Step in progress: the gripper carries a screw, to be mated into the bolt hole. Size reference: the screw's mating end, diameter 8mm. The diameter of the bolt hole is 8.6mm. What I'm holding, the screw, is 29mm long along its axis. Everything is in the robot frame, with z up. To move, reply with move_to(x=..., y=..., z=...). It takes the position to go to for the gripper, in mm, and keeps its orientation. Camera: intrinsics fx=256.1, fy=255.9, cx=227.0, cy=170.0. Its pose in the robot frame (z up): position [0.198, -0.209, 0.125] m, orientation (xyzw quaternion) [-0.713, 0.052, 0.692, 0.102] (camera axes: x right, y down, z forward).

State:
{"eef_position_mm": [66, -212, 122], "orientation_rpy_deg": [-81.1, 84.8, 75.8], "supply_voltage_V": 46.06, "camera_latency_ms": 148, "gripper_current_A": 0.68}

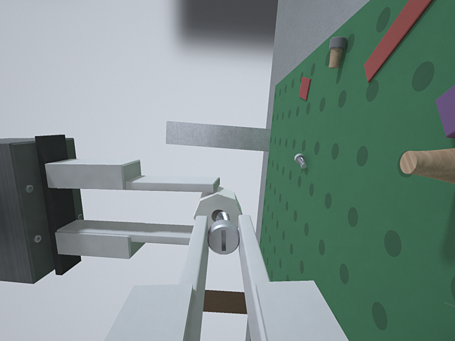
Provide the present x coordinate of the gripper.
66 mm

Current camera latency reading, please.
148 ms
